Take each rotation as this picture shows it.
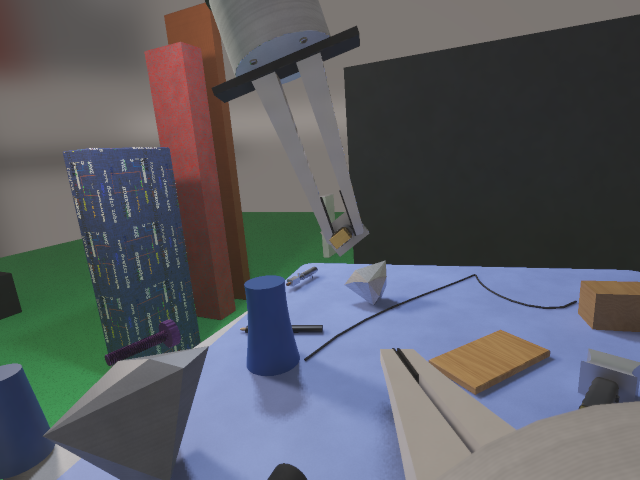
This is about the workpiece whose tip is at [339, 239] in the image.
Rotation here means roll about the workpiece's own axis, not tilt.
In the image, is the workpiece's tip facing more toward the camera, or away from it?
Toward

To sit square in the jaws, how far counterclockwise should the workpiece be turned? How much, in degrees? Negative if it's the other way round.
-19.9

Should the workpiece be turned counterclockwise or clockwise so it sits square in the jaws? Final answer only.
Clockwise
